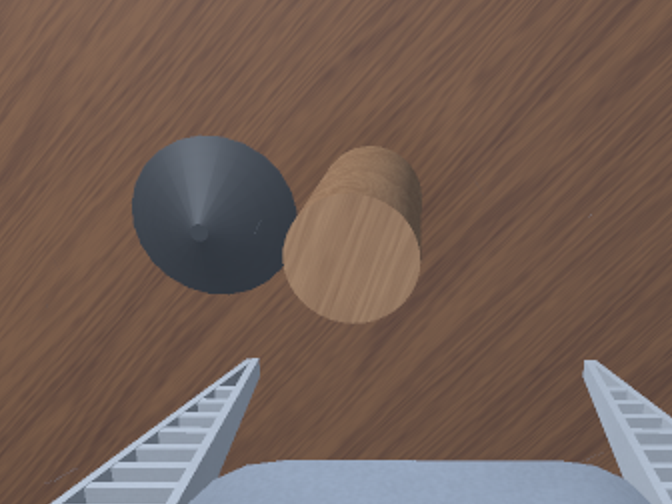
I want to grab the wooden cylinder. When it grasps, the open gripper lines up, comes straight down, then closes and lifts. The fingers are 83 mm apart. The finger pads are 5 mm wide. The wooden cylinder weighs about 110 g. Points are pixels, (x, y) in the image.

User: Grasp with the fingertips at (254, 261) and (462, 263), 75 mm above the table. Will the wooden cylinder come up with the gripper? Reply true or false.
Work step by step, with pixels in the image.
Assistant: Way in: clear.
The fingers overlap it by 24 mm from their tips.
Width at the pads: 47 mm
Once gripped, the pads press on it about 15° from head-on.
Weight: about 110 g
Center of mass: (363, 223), 9 mm horizontally from the middle of where it's gripped
The pads can hold that.
Answer: true
